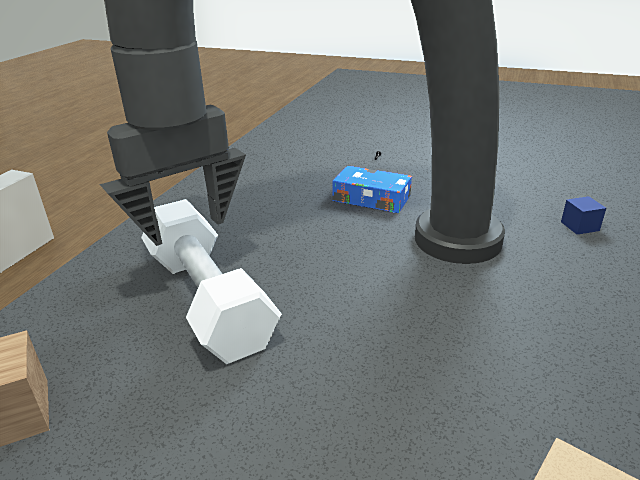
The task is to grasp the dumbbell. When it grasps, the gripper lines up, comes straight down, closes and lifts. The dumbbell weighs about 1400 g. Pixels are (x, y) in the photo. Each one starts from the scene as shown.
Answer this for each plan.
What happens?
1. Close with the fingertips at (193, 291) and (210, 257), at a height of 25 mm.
A finger hits the dumbbell on the way in.
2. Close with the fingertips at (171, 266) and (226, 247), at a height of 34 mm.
It slips out of the fingers as they lift.
